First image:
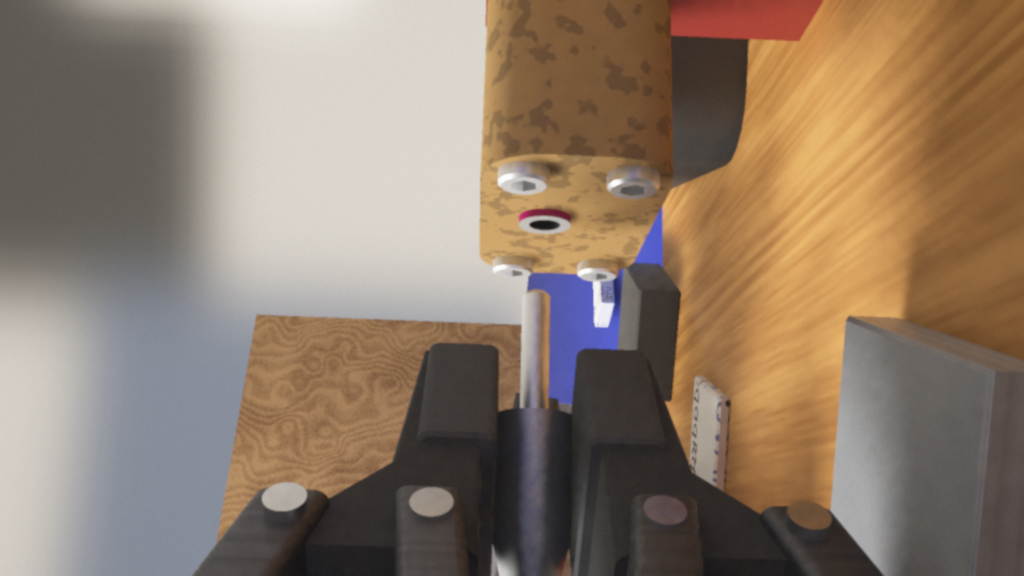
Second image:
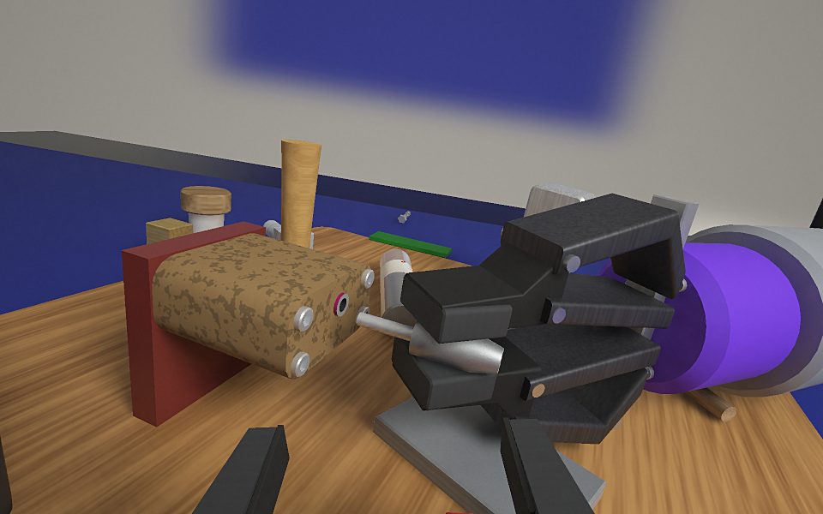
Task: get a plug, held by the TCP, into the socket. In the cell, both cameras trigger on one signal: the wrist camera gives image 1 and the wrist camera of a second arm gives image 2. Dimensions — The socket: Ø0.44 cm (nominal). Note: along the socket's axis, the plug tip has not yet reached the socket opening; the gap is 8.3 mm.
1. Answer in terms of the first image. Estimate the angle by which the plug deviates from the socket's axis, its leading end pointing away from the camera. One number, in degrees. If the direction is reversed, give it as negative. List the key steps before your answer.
Leading end at [536, 292]
30 mm back along its center line: [532, 503]
If it were straight, that would be at [531, 503]
The difference has a component of 0.6 px closer to the camera
At about 0.51 px/mm, that's 0.6 / 0.51 = 1.2 mm
Its back end leans asin(1.2 / 30) = 2° that way, so its leading end points farther from the camera
Final answer: +2

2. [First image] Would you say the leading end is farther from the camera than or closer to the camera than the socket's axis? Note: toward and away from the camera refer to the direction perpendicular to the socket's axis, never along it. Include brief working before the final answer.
The first image: leading end at [536, 292], socket at [544, 224]
The second image: leading end at [357, 318], socket at [342, 305]
Let g be the gap along the axis, d the offset away from the first image's camera, and s the offset to the right in the first image
s ≈ -0.9 mm
In the first image it looks 9.8 mm out along the axis: 0.94 g + 0.34 d = 9.8
In the second image it looks 5.2 mm out along the axis: 0.91 g - 0.36 d + 0.21 s = 5.2
Solving: g = 8.3 mm, d = 5.9 mm
Final answer: farther
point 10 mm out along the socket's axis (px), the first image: [543, 292]
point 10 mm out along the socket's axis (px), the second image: [371, 314]
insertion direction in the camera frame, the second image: [-0.92, -0.24, 0.30]
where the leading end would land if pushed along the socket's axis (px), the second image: [332, 310]
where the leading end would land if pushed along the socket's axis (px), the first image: [537, 238]
